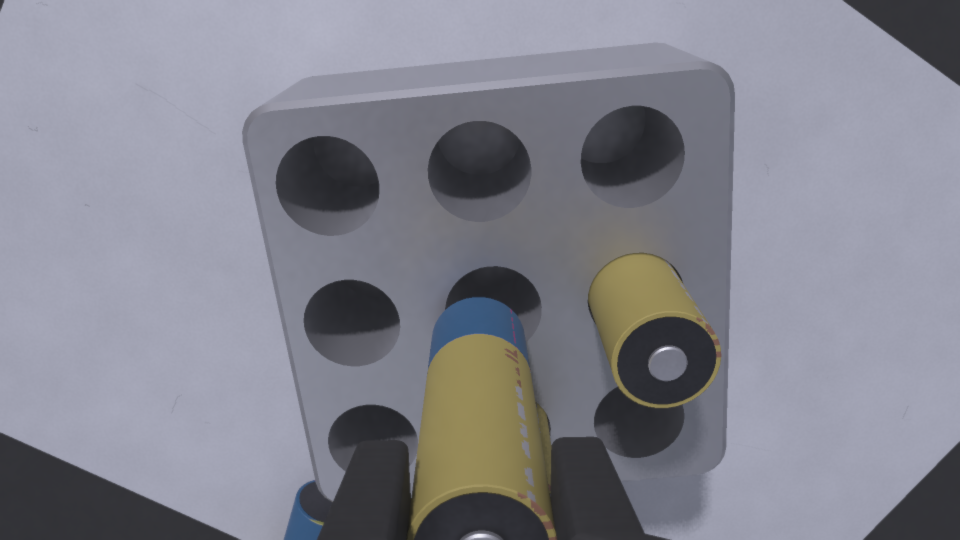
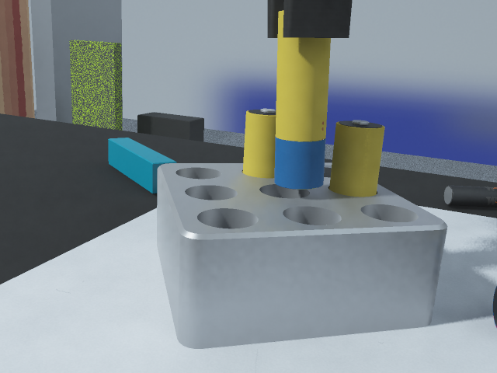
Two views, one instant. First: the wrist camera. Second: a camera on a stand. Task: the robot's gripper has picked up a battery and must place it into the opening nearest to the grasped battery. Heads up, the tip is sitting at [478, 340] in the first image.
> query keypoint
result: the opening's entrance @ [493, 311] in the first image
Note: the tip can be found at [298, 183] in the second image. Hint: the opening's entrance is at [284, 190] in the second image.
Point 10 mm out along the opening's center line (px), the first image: [494, 330]
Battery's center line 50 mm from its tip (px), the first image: [480, 467]
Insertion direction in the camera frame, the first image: [-0.01, -0.37, 0.93]
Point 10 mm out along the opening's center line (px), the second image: [286, 168]
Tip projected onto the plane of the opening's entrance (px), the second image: [297, 193]
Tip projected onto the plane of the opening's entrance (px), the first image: [478, 331]
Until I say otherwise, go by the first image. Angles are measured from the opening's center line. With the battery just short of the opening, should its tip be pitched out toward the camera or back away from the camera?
Out toward the camera
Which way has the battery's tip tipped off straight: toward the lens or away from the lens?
Away from the lens, by 3°.
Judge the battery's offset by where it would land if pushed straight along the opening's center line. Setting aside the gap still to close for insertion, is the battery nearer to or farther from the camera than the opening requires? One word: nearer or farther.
farther
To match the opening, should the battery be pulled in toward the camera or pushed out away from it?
Pulled in
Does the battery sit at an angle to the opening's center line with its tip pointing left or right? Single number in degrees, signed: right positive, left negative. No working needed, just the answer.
0
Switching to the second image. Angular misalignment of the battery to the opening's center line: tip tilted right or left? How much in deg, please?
Right, 3 deg
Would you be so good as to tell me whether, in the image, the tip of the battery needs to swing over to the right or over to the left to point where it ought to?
It needs to swing 3° over to the left.
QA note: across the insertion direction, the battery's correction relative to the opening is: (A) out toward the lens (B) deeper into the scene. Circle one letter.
B
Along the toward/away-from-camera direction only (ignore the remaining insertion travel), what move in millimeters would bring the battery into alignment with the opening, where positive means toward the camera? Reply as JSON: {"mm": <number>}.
{"mm": -2.0}
